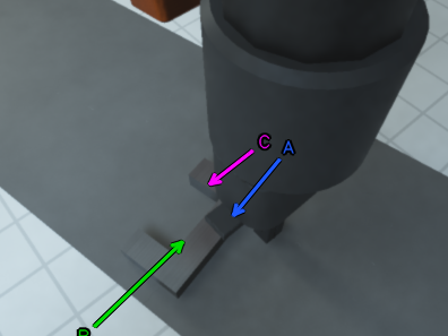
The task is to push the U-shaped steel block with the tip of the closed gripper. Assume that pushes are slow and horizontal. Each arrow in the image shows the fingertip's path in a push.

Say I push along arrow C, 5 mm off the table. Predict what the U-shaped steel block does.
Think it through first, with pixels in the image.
The push goes from [252, 151] to [210, 183].
In the image, it goes mostly left.
The center of mass is at [198, 227].
The push's line passes above the center of mass.
Pushing left, above the center of mass, turns it counterclockwise.
Answer: It slides, and turns counterclockwise by about 5° (seen from above).
